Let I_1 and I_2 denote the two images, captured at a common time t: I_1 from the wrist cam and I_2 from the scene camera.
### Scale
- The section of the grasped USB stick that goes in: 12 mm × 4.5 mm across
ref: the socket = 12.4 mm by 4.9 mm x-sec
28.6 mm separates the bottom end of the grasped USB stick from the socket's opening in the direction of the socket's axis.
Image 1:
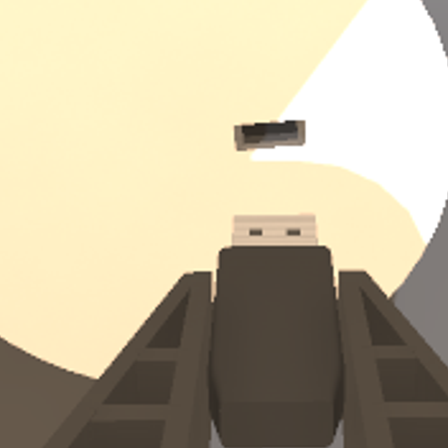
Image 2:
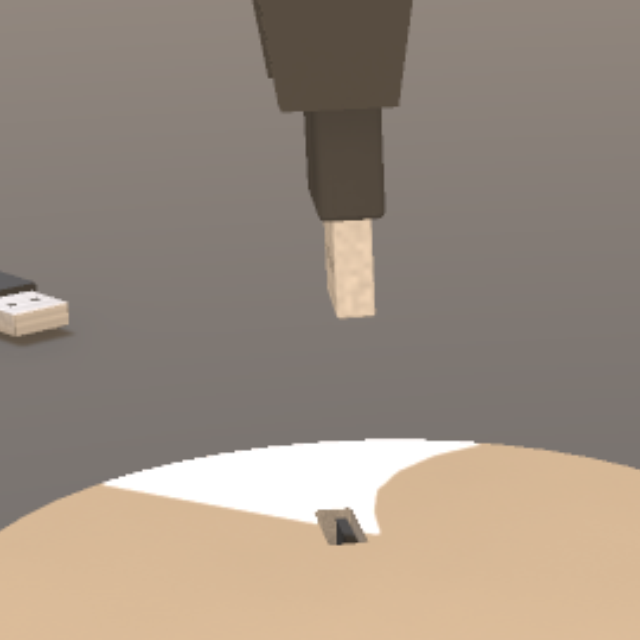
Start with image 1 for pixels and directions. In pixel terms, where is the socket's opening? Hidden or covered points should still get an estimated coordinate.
(270, 135)
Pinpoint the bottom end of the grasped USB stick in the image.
(274, 227)
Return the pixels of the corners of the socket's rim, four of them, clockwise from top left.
(233, 125), (305, 119), (307, 144), (235, 151)
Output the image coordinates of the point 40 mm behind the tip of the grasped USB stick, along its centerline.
(276, 398)
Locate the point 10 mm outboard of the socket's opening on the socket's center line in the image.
(272, 160)
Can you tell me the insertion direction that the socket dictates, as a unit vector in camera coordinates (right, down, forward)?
[-0.04, -0.41, 0.91]
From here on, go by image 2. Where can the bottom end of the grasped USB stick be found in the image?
(351, 303)
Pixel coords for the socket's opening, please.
(340, 526)
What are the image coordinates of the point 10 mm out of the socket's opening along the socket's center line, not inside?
(338, 449)
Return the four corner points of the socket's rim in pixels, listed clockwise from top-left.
(312, 510), (351, 507), (368, 542), (328, 545)
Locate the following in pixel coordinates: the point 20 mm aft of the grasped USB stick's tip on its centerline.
(342, 136)
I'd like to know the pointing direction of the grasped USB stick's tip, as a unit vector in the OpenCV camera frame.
[0.00, 0.92, 0.40]
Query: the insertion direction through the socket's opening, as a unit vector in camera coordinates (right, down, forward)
[-0.02, 0.93, 0.36]
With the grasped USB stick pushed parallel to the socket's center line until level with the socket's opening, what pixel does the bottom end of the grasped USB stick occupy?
(356, 526)
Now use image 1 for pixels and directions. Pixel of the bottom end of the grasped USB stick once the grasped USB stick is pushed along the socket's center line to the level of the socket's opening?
(267, 145)
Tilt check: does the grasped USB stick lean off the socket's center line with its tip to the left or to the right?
Right
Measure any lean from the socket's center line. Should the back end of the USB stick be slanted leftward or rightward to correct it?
It should be slanted rightward.
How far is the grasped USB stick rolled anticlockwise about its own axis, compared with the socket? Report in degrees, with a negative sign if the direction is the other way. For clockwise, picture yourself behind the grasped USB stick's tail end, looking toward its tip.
-3.9
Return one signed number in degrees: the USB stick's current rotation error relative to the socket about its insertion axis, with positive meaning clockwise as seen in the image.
3.9
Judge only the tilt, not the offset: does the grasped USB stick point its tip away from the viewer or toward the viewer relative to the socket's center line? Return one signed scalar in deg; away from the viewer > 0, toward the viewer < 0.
+1.7
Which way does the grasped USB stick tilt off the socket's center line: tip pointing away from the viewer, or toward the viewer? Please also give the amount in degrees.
Away, 1.7 degrees
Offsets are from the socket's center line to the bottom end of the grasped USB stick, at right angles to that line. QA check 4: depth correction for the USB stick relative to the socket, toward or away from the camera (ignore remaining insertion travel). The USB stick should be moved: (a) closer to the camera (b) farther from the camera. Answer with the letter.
a
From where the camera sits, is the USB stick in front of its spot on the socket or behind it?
behind
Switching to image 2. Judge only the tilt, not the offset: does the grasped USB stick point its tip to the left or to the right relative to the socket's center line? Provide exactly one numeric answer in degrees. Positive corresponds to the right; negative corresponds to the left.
+1.3
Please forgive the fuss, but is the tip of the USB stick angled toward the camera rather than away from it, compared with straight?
No
